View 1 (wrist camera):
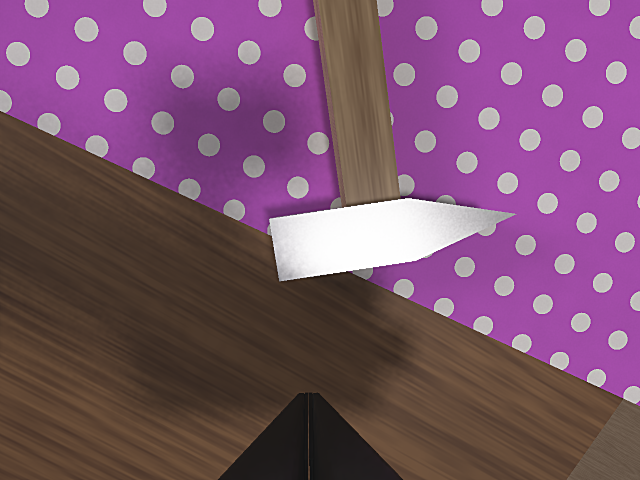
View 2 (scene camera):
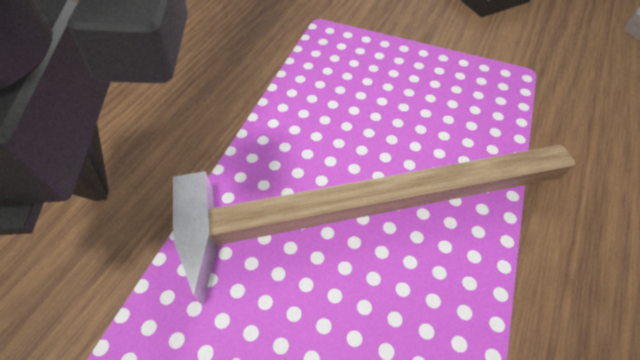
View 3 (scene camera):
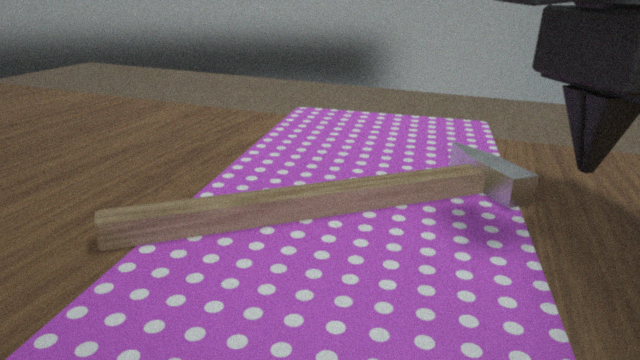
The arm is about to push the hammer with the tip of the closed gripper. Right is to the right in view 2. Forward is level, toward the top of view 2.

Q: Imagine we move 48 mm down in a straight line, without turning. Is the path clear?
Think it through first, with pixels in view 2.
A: Path of the gripper's tip: [102, 196] to [133, 230]
Height above the table: 17 mm to -31 mm
After 18 mm, a finger hits the table at [109, 210].
Answer: No.
